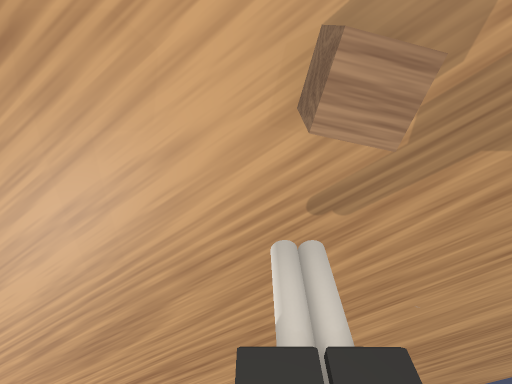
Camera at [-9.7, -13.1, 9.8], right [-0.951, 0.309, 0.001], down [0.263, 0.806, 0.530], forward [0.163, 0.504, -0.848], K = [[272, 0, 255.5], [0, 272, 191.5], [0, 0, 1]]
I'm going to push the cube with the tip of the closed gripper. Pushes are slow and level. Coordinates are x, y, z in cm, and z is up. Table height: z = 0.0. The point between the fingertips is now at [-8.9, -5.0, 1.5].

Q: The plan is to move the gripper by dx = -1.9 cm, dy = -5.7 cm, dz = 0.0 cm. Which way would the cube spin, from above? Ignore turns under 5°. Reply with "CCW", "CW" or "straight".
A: CW

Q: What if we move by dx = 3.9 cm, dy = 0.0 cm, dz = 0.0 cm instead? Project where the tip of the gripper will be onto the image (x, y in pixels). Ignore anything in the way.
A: [210, 269]

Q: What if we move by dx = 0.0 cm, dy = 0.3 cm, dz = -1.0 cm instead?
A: [295, 237]

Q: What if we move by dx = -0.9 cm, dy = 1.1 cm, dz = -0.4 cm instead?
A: [320, 255]

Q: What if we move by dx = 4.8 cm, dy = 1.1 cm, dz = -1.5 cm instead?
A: [206, 264]

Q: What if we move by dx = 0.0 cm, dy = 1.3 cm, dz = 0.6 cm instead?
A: [306, 280]
